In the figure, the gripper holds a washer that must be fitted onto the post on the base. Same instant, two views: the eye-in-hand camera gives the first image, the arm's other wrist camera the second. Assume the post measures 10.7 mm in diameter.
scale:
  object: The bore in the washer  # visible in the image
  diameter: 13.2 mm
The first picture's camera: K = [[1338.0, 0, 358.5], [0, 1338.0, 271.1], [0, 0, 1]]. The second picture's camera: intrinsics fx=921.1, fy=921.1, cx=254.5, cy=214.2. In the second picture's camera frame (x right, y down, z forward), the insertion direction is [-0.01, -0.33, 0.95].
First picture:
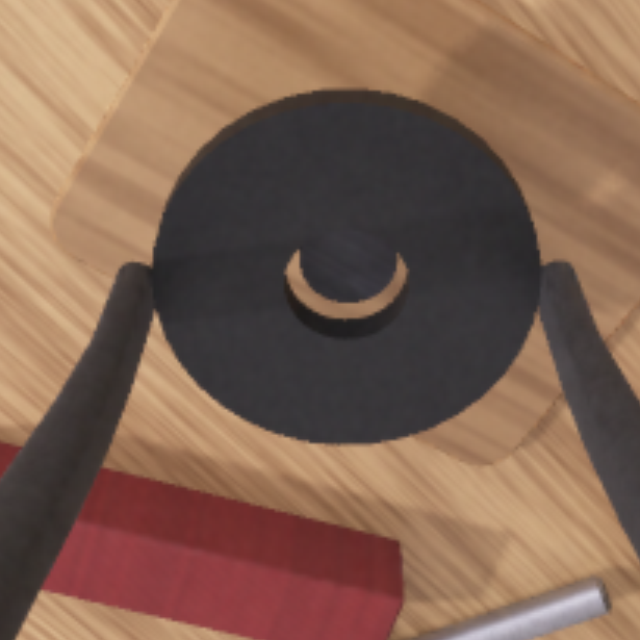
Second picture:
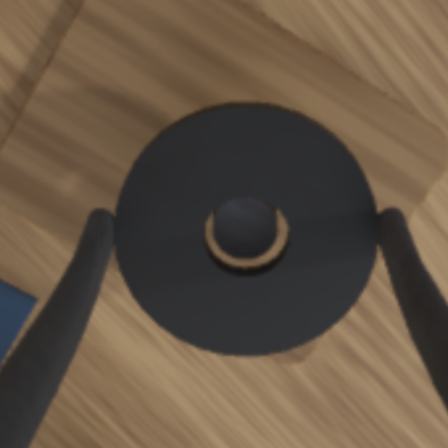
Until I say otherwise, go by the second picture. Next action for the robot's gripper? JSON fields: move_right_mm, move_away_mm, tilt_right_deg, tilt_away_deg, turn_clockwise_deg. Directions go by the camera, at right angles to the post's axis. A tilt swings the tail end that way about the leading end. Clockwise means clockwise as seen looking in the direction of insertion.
{"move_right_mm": -0.2, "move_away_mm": 0.4, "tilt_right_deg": 0, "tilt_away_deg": 0, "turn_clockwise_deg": 0}
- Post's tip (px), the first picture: (348, 260)
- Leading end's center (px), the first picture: (346, 266)
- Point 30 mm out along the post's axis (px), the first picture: (349, 418)
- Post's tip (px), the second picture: (245, 228)
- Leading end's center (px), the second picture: (246, 228)
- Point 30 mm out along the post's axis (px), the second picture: (245, 308)
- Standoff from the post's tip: 0.7 mm
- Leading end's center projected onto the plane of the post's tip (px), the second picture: (246, 226)
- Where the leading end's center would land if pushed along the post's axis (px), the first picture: (346, 263)
